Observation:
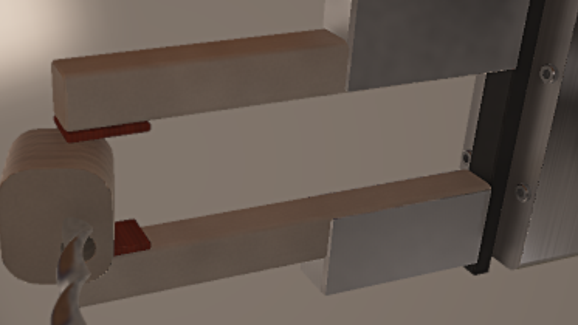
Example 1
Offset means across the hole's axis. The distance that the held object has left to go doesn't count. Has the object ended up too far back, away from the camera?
No
